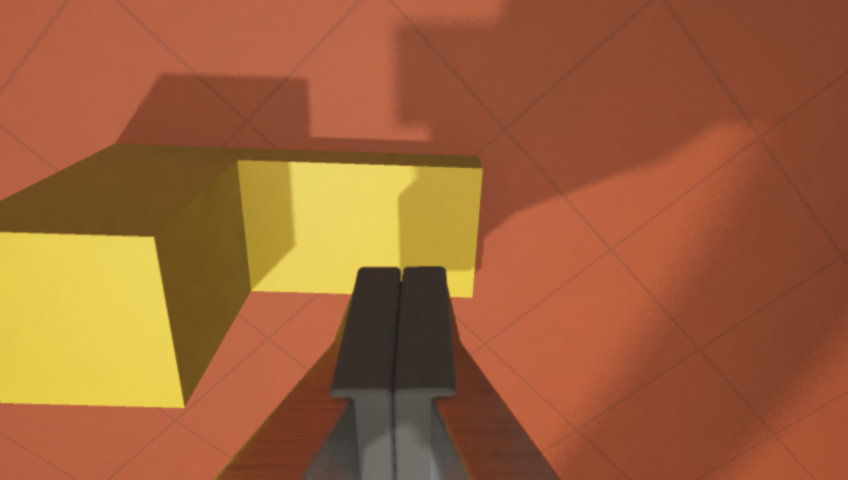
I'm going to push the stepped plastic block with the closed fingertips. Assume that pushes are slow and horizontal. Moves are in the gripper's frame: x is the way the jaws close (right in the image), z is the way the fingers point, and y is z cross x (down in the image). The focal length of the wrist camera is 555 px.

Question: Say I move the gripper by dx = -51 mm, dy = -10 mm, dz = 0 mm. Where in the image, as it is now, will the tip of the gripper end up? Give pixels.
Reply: (174, 272)

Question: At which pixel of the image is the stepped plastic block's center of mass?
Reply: (206, 247)

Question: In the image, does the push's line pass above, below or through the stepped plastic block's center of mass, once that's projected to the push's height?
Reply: Through it

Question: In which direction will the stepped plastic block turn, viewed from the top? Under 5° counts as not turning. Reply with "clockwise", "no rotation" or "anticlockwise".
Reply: no rotation

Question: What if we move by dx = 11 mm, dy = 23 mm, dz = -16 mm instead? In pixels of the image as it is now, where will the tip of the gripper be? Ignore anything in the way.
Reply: (451, 437)

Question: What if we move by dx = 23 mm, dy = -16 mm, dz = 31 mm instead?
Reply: (489, 197)

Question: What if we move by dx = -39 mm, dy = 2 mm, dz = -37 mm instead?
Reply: (166, 437)

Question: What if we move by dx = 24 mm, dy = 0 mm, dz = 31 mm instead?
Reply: (490, 251)

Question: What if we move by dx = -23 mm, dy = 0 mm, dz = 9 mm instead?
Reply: (310, 289)

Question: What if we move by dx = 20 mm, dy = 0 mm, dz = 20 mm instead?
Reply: (479, 268)

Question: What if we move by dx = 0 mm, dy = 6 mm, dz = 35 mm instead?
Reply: (407, 263)

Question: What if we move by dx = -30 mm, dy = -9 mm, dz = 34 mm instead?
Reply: (298, 219)
